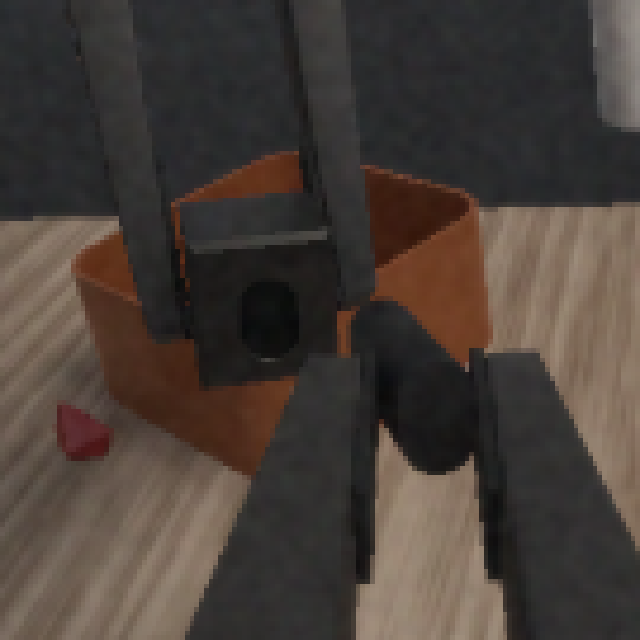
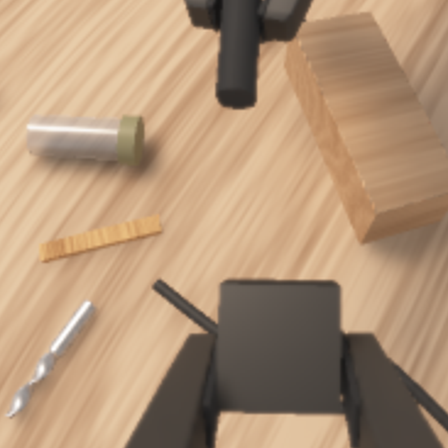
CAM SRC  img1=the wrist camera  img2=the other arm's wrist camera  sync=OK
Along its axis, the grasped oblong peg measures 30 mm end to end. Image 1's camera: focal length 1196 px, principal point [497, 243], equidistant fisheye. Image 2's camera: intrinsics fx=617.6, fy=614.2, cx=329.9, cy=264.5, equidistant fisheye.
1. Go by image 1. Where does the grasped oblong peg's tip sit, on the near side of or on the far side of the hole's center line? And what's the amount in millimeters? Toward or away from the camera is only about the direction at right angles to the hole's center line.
near side, 6.8 mm
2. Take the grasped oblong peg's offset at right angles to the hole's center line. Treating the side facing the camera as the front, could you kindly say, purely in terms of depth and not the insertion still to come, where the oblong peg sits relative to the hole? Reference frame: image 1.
In front of it
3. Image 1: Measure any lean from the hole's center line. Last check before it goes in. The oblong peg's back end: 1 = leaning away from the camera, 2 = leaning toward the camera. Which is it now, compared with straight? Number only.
2
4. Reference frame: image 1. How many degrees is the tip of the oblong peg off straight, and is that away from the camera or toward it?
7°, away from the camera
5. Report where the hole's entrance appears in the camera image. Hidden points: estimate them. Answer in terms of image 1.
[269, 320]
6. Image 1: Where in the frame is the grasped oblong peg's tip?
[382, 346]
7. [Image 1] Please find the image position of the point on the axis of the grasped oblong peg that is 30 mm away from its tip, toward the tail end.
[437, 417]
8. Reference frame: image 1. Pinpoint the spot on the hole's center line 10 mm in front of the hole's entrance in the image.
[277, 343]
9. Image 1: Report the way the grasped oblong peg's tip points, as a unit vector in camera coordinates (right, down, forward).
[-0.29, -0.17, 0.94]
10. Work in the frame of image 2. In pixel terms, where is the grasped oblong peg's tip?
[236, 99]
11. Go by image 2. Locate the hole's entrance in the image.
[280, 291]
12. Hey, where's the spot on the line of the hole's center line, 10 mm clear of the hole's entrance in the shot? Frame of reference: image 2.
[282, 246]
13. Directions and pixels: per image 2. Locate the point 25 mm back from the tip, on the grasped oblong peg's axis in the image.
[242, 3]
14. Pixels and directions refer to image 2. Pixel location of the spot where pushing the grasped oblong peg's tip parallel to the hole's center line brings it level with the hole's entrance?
[224, 280]
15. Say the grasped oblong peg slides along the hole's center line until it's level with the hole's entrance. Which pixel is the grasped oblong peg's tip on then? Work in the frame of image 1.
[330, 252]
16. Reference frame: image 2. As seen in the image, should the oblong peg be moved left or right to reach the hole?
Right
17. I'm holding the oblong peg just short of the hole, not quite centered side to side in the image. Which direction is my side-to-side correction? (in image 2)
Rightward.
